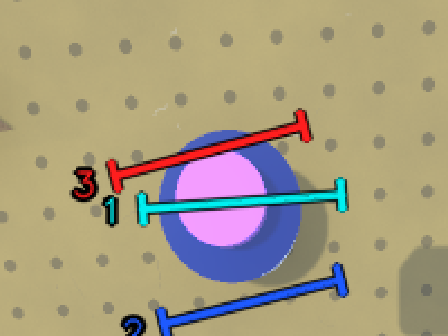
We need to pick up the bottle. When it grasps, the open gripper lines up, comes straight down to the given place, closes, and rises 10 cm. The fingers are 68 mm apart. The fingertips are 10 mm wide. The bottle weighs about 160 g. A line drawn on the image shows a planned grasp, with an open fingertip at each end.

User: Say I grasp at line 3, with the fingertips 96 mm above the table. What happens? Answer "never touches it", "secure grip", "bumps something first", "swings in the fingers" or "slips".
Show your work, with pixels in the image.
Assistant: Open fingertips: (114, 176) and (303, 125)
Way in: clear.
The fingers overlap it by 10 mm from their tips.
They meet a corner or a slope.
That's too steep for friction to hold.
Answer: slips
